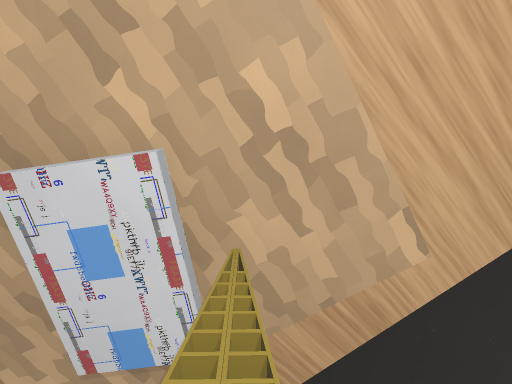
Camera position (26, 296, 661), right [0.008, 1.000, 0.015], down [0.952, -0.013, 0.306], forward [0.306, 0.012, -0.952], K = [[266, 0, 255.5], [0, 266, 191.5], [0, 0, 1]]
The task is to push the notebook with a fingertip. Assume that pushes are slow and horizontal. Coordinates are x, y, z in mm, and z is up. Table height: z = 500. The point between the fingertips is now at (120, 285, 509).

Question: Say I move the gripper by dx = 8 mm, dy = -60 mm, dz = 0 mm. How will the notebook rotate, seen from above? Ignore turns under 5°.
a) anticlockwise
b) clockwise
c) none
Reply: c

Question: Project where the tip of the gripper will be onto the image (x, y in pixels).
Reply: (144, 270)
